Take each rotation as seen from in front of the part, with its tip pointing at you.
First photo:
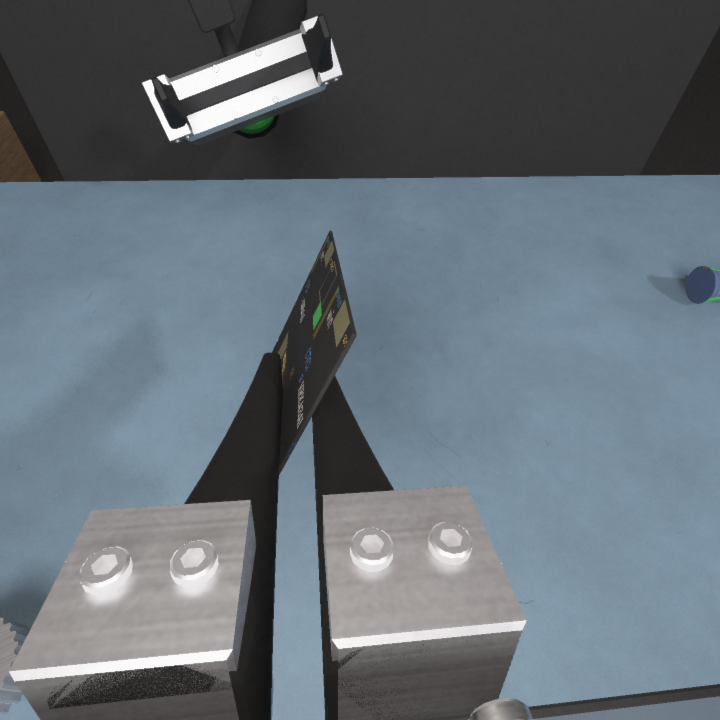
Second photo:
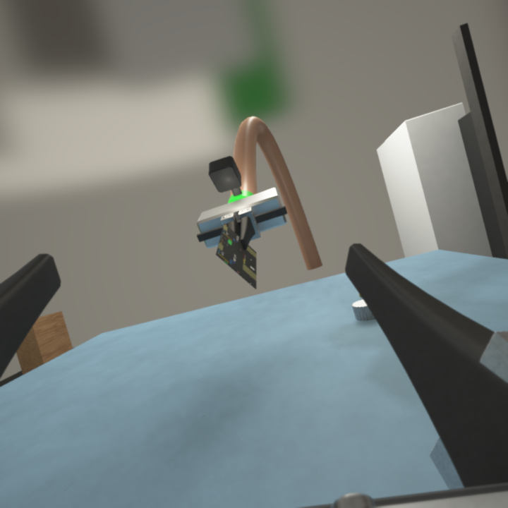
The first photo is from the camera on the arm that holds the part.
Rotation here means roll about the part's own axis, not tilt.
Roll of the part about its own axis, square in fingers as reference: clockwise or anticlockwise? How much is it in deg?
26° anticlockwise
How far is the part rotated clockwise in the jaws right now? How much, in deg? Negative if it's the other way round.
-26
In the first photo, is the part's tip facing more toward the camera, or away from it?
Away
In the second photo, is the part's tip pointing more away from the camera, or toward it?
Toward
